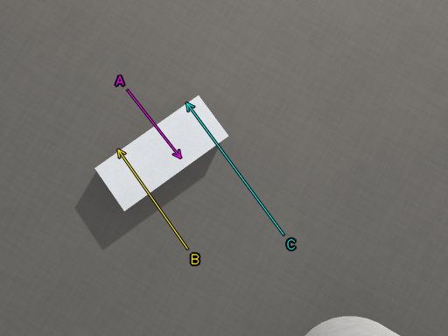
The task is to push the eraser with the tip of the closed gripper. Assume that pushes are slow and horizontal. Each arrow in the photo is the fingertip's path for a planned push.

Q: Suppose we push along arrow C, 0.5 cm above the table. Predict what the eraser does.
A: It slides, and turns counterclockwise by about 40° (seen from above).

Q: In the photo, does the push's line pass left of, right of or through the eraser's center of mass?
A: Right of it

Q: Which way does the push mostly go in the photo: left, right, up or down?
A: up

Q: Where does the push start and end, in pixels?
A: From (283, 234) to (186, 103)
